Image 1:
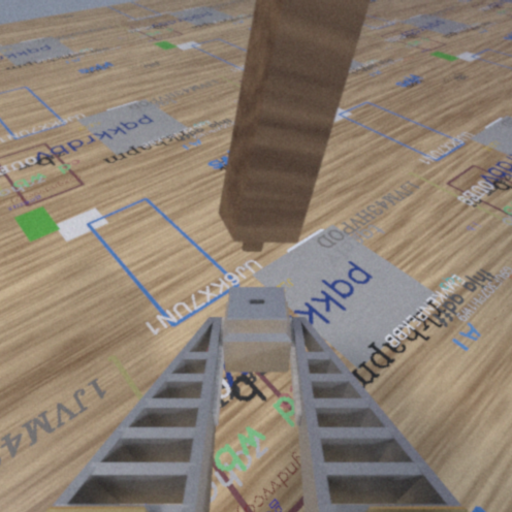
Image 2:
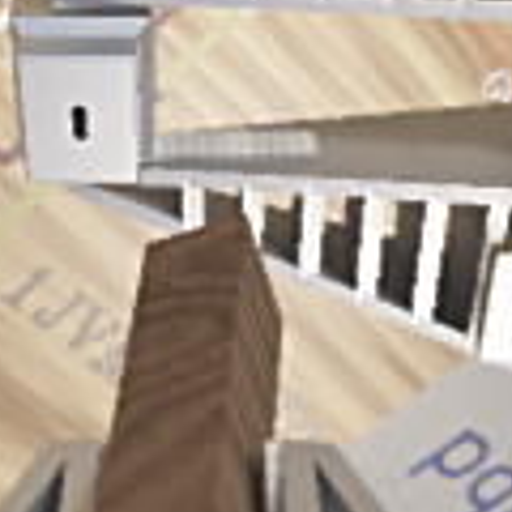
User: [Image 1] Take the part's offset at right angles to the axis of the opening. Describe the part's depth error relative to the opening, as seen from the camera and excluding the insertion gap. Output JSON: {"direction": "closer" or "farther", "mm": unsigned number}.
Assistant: {"direction": "closer", "mm": 16}
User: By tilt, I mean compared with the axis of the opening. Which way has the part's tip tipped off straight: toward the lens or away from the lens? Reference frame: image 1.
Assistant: Toward the lens, by 3.9°.
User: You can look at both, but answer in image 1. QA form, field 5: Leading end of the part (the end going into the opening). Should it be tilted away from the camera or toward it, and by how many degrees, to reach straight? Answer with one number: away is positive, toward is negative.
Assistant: 3.9°
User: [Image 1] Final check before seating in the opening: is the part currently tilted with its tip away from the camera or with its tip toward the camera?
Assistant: It is tilted with its tip 3.9° toward the camera.
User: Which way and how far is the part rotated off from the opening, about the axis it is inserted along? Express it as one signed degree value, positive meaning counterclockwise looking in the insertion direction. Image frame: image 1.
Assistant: +19.2°
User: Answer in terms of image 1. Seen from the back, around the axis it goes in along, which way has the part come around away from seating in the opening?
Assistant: Counterclockwise
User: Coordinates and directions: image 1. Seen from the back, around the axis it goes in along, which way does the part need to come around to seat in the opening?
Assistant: Clockwise
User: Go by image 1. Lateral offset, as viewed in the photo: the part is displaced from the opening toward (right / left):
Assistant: Left
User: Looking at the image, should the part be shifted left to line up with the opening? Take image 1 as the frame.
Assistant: No
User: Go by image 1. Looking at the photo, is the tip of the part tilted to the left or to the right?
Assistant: To the left.
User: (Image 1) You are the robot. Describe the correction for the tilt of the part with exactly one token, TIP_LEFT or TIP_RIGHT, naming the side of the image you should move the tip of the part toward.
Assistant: TIP_RIGHT
